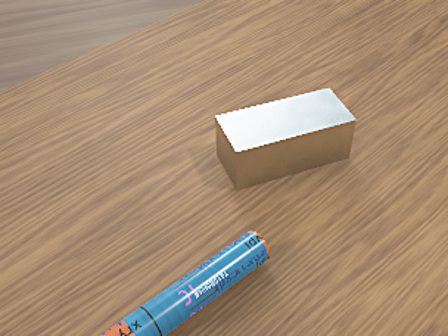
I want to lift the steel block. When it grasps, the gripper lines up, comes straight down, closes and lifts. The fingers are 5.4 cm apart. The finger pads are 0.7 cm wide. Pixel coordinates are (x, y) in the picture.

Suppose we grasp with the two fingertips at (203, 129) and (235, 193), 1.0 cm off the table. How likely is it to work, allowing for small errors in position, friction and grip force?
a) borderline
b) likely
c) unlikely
a
